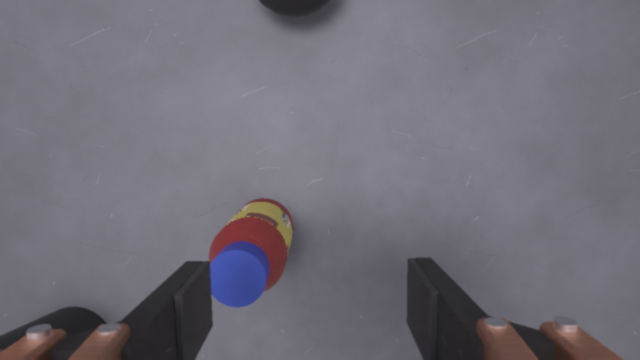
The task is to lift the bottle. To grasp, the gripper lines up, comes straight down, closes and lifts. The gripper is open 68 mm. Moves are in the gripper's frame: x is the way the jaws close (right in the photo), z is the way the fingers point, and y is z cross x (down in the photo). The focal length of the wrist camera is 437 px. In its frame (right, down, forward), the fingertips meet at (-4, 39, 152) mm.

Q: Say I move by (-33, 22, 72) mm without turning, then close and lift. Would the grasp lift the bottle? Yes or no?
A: Yes

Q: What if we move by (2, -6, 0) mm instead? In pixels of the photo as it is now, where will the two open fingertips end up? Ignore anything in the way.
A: (216, 278) and (412, 275)

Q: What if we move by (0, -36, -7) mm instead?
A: (201, 196) and (412, 193)
